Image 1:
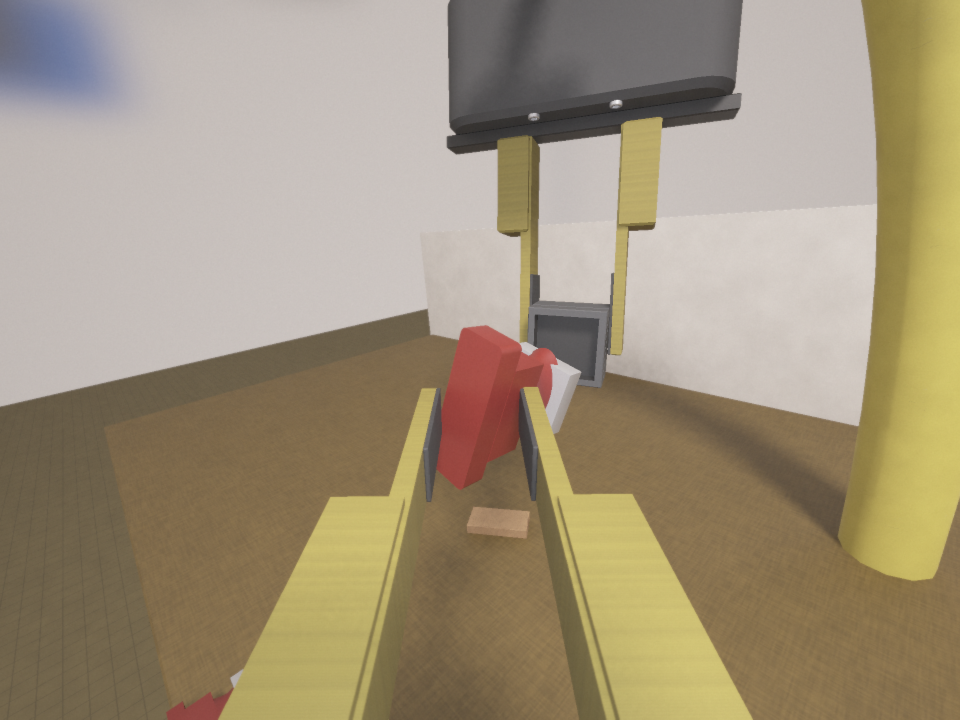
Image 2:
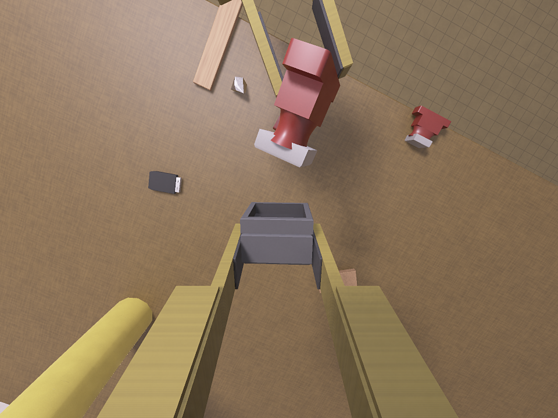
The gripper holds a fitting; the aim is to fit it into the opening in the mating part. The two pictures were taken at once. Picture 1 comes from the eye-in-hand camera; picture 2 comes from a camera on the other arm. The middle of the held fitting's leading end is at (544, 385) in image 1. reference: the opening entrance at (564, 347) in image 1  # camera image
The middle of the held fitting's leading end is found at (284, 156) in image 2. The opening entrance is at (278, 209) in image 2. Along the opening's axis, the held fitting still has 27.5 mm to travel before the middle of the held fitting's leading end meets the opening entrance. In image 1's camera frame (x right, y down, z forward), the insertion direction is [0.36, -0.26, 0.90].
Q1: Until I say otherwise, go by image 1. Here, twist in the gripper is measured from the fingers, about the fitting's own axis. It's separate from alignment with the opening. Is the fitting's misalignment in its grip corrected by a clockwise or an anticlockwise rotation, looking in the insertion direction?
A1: Anticlockwise
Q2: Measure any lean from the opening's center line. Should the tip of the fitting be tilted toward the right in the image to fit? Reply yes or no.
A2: no
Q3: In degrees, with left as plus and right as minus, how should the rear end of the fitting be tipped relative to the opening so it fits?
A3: -21.4°
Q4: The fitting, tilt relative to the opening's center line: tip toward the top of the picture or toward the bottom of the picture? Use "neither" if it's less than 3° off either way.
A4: Down
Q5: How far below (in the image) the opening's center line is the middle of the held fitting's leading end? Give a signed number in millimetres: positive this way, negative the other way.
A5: 9
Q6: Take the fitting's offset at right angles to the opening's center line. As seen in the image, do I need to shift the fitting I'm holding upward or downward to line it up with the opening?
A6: upward
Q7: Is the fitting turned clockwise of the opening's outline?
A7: Yes.
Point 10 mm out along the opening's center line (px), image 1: (560, 352)
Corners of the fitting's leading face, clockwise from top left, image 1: (528, 343), (581, 372), (559, 428), (512, 397)
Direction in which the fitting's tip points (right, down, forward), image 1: [0.68, -0.13, 0.72]
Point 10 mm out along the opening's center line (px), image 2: (278, 191)
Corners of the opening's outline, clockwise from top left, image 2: (255, 203), (303, 203), (306, 217), (247, 216)
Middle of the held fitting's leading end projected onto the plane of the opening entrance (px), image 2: (283, 205)
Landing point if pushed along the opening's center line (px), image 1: (557, 366)
